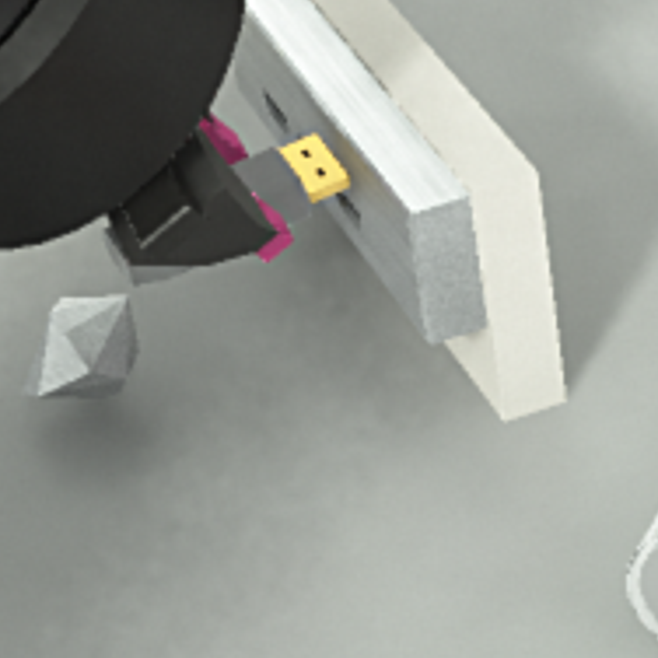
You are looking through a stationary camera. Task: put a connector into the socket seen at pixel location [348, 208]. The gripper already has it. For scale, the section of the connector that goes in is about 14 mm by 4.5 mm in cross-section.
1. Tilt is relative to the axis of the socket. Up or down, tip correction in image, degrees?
Down 7°
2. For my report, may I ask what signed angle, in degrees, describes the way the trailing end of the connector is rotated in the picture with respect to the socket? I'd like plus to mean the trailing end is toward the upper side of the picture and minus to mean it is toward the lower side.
-7°
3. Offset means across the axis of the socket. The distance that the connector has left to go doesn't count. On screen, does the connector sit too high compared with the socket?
Yes
